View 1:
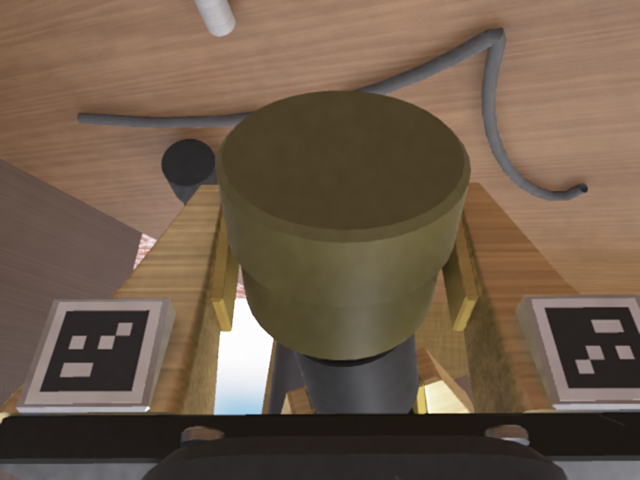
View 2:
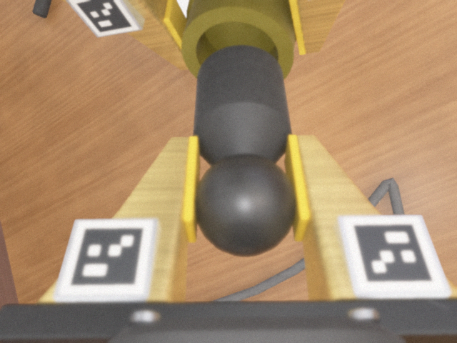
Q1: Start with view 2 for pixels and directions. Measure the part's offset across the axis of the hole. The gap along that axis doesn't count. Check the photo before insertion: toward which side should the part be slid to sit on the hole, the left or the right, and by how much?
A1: The left, 2 mm
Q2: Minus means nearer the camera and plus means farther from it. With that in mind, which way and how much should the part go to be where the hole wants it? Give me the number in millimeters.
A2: +1 mm
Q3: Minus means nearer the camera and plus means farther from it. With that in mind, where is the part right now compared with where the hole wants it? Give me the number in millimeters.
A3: -1 mm
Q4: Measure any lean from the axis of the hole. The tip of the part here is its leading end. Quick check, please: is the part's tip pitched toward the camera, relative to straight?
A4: No
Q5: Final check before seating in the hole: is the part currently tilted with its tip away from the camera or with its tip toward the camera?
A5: It is tilted with its tip 8° away from the camera.
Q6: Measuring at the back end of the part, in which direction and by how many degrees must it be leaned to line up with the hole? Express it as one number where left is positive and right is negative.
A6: +7°
